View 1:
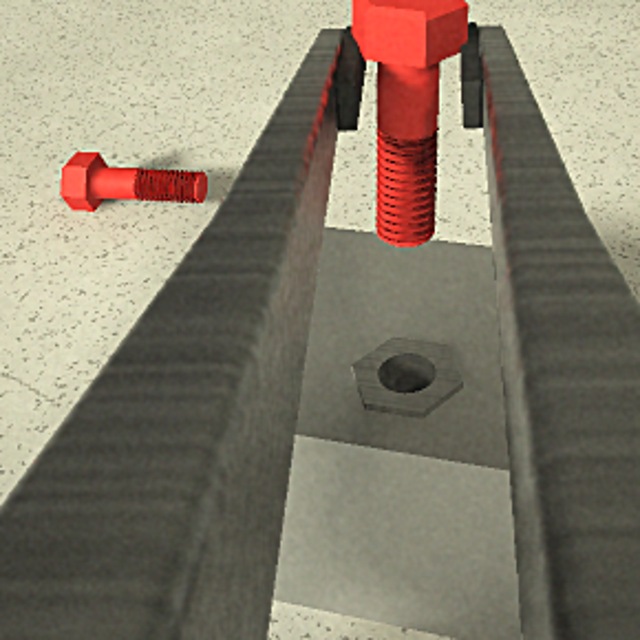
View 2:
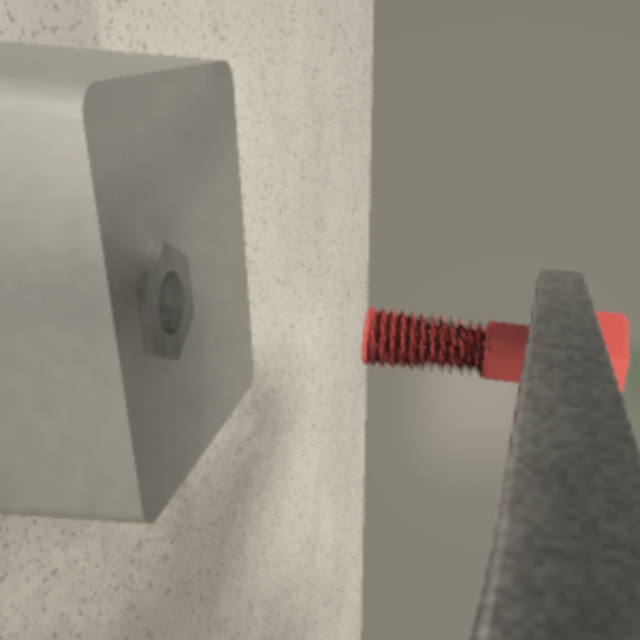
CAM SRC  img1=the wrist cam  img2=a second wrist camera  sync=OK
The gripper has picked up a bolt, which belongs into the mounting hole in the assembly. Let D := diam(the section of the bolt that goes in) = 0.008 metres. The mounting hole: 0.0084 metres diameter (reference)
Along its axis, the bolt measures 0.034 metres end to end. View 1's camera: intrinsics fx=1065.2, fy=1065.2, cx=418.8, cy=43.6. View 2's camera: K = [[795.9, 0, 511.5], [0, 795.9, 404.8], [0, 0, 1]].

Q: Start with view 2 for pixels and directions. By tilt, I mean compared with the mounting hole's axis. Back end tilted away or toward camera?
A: away
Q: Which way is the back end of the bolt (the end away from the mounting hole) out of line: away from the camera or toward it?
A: Away from the camera
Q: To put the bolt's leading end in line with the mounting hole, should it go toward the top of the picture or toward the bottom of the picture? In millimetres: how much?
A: 2.4 mm up
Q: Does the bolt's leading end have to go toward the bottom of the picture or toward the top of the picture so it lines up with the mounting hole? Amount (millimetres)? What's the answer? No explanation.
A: 2.4 mm up
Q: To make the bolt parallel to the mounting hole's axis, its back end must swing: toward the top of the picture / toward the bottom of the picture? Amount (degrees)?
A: 2° up
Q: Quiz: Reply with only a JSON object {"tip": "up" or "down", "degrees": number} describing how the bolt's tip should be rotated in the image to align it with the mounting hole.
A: {"tip": "down", "degrees": 2}
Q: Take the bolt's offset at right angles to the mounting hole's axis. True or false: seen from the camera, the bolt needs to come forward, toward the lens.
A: False
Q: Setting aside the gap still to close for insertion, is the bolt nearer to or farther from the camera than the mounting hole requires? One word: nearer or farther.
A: nearer
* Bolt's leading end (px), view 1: [405, 231]
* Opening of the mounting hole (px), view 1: [406, 372]
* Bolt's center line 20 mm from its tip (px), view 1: [407, 95]
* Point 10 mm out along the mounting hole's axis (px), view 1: [404, 316]
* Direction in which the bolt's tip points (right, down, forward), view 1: [-0.02, 0.92, 0.40]
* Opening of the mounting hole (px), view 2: [171, 303]
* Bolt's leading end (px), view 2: [366, 335]
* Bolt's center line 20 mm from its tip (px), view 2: [517, 353]
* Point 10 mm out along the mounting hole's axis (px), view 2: [247, 308]
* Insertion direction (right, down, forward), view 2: [-1.00, -0.07, -0.03]
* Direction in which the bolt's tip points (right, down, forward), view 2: [-0.99, -0.11, -0.06]
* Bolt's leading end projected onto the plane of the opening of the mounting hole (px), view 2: [165, 320]
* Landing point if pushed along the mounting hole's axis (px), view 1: [412, 387]
